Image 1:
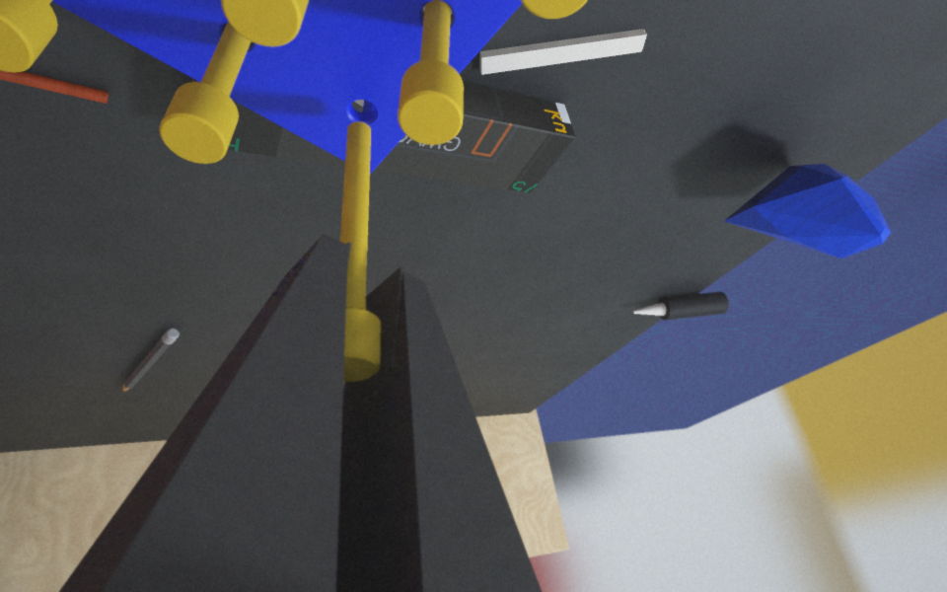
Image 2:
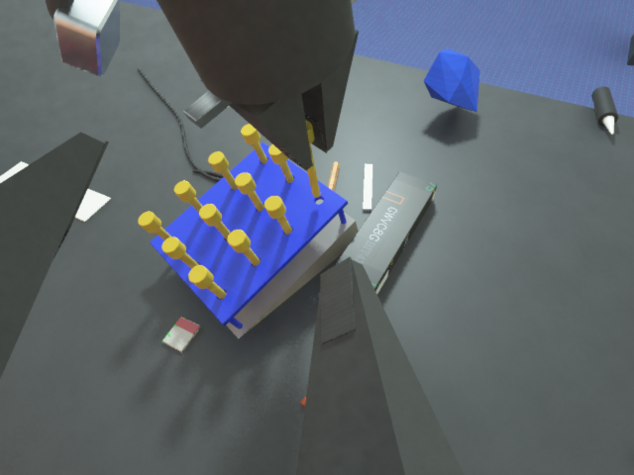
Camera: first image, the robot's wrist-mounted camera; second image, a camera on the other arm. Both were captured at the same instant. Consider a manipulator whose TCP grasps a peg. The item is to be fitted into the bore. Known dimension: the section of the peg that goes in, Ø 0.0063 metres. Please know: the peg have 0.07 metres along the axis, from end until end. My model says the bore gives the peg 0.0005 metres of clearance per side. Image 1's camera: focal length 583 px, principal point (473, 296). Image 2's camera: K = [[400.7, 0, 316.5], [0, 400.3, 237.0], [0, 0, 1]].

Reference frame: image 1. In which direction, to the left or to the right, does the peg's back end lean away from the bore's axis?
right
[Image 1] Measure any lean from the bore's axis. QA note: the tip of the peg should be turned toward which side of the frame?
Right
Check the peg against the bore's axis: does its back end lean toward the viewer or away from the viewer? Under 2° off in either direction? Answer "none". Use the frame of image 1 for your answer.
away
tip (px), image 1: (359, 130)
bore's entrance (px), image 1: (362, 112)
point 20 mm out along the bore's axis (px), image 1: (353, 161)
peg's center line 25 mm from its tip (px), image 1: (355, 201)
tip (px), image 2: (316, 194)
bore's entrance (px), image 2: (318, 200)
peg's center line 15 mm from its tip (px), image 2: (313, 182)
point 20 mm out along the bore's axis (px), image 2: (313, 185)
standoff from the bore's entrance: 7.9 mm
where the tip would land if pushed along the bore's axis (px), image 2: (318, 200)
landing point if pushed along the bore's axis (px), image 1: (362, 112)
